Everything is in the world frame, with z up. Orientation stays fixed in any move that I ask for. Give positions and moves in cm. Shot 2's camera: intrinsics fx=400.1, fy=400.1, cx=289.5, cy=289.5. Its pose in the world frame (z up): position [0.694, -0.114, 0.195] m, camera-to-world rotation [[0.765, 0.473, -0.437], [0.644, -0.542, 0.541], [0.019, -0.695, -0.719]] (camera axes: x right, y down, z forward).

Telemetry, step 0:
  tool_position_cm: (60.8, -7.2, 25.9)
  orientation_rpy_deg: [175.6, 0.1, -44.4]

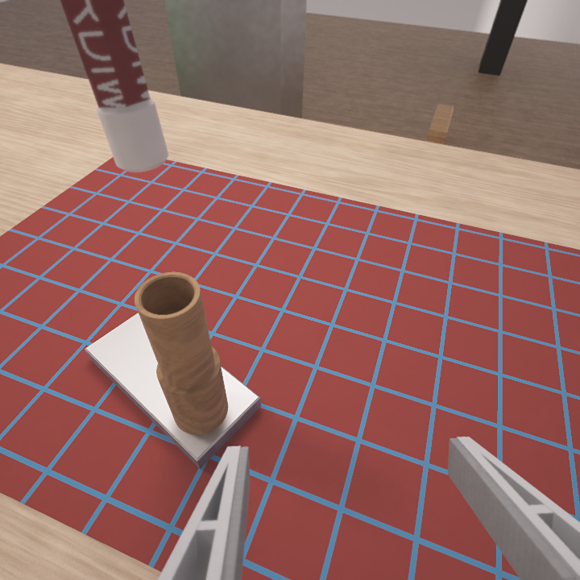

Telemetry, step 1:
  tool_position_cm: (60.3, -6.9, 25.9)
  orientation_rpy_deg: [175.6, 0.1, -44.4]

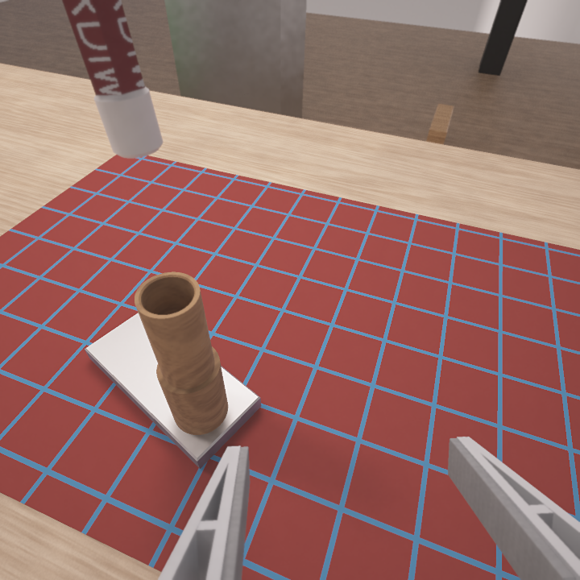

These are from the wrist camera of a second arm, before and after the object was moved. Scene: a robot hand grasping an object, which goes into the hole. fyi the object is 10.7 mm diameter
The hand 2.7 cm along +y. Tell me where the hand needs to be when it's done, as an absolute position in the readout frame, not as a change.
(60.3, -4.2, 25.9)
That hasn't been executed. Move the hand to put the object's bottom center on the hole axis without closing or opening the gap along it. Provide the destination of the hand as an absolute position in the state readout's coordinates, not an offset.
(59.8, -7.0, 25.9)
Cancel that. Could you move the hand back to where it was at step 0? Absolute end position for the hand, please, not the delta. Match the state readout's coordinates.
(60.8, -7.2, 25.9)
